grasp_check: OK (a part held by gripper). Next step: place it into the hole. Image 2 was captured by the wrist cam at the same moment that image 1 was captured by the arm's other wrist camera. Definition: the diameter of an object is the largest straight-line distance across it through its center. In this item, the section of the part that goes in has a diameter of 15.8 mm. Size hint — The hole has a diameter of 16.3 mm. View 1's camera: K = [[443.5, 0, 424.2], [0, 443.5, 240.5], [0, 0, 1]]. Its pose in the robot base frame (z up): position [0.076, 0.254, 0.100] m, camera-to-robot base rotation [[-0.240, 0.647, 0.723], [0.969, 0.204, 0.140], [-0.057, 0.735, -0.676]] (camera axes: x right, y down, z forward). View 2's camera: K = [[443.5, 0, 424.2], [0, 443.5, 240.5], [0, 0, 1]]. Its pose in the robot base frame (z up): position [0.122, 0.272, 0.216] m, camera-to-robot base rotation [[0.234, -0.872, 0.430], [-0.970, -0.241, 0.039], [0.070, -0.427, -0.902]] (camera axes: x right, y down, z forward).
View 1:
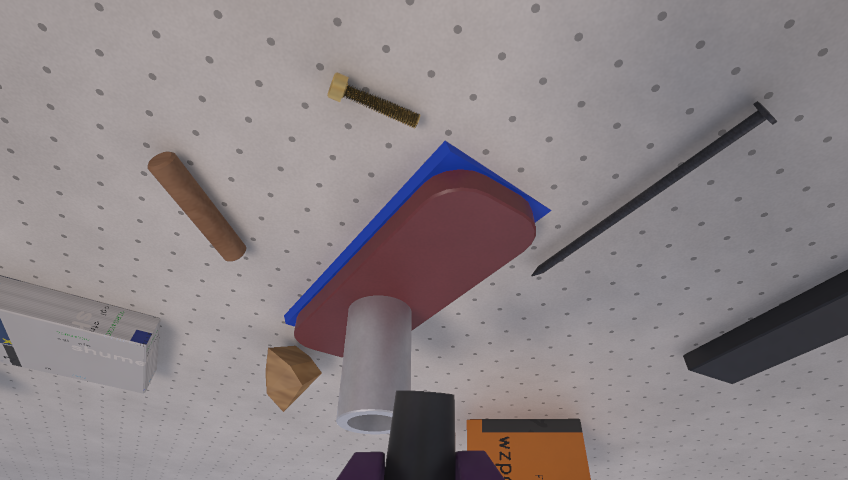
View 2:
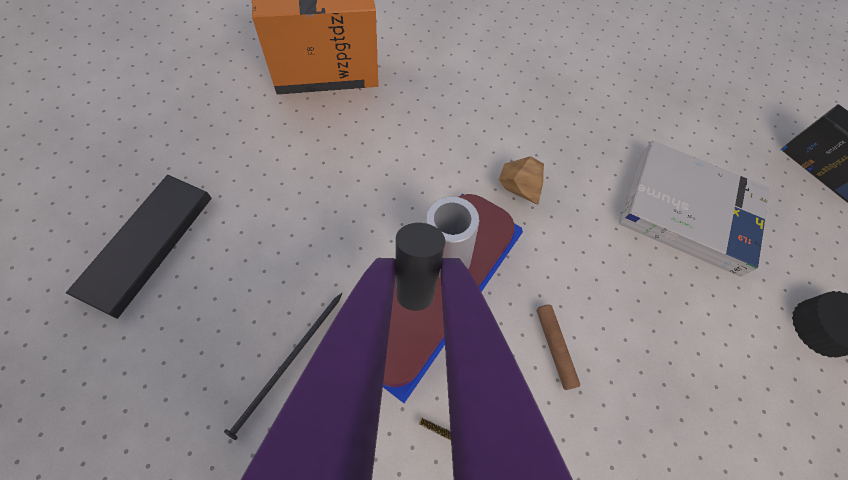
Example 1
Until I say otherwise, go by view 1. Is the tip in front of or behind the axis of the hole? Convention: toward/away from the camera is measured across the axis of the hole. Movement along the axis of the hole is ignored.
in front
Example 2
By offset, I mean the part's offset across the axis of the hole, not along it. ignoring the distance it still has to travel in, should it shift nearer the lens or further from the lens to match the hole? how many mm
further from the lens, 38.2 mm
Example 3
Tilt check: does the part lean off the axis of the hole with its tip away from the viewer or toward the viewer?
toward
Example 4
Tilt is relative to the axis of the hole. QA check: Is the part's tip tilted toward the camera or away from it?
The tip is tilted 18° toward the camera.
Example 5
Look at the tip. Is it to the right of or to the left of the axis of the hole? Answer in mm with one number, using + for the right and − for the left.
13.7
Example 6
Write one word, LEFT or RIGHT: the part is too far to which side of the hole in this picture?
RIGHT
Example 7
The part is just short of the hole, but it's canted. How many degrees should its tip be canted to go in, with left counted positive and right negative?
+3°
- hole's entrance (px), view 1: (373, 423)
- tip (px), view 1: (425, 392)
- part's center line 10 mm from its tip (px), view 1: (422, 438)
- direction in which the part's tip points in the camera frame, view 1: [0.07, -0.93, 0.37]
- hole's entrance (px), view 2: (452, 218)
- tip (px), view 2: (415, 295)
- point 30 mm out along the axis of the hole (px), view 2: (457, 176)
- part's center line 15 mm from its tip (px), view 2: (417, 269)
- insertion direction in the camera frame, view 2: [0.00, 0.47, 0.88]
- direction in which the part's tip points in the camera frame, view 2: [-0.08, 0.72, 0.69]
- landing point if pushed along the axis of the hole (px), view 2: (415, 300)
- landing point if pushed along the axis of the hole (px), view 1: (424, 373)
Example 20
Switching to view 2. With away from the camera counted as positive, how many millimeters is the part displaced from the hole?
-38.2 mm
